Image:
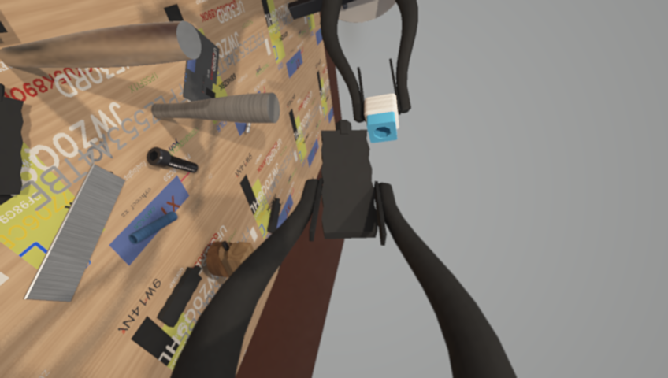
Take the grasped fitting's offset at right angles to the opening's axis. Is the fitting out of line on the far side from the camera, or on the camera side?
On the camera side, 16.7 mm.
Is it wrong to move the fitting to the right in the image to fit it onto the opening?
No
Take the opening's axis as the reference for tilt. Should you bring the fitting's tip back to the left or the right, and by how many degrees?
The right, 5°
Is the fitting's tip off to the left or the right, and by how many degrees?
The left, 5°
